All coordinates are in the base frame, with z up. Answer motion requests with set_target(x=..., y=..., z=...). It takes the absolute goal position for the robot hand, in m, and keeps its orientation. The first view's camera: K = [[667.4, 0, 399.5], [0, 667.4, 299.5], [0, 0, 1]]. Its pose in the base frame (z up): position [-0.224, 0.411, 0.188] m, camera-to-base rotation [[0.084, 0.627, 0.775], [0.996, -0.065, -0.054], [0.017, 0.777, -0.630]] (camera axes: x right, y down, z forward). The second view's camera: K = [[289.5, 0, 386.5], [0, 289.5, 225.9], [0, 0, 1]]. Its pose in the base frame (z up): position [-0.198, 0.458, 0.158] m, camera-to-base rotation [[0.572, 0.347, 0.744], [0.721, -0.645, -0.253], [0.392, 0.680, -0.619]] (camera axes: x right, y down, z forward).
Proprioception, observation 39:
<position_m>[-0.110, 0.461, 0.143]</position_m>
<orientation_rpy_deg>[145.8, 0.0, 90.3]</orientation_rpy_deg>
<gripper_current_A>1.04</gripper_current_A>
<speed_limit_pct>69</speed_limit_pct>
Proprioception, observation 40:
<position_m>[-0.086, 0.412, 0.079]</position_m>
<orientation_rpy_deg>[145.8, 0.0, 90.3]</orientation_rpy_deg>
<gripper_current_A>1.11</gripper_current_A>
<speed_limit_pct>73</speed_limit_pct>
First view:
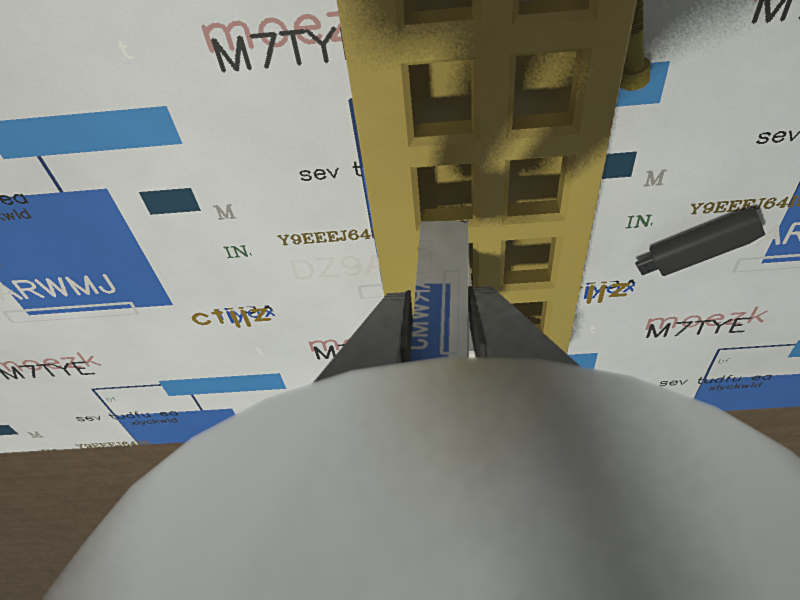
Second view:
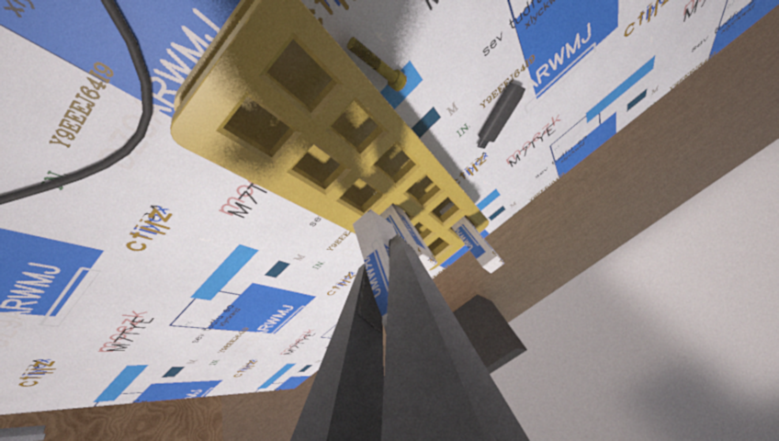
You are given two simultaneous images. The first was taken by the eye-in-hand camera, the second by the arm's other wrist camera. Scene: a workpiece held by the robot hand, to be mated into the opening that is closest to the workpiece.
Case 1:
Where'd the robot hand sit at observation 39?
[-0.110, 0.461, 0.143]
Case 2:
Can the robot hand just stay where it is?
set_target(x=-0.086, y=0.412, z=0.079)
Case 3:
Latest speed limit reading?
73%
